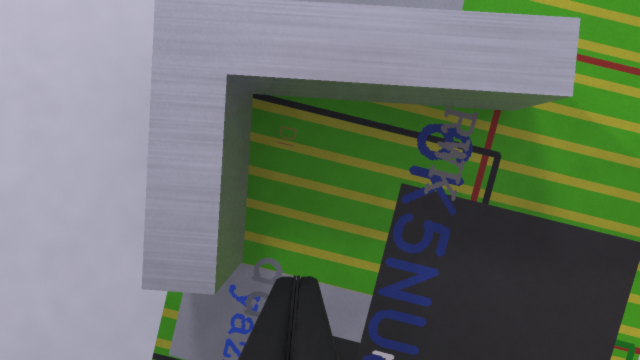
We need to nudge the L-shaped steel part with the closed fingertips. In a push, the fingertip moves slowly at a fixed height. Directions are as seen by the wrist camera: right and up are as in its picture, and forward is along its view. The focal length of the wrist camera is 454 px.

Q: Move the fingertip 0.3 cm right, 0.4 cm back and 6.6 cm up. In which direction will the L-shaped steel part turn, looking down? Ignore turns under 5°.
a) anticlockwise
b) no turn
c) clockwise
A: b

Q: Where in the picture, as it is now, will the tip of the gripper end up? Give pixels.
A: (305, 38)

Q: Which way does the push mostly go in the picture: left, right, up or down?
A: up

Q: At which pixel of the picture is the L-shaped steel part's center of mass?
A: (303, 102)

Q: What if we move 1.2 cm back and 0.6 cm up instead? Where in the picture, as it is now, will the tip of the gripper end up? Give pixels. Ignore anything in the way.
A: (294, 266)

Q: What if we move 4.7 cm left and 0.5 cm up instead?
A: (129, 263)

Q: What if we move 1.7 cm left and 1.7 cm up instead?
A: (234, 219)

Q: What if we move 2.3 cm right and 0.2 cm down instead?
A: (380, 289)

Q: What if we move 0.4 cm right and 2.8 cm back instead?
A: (311, 309)
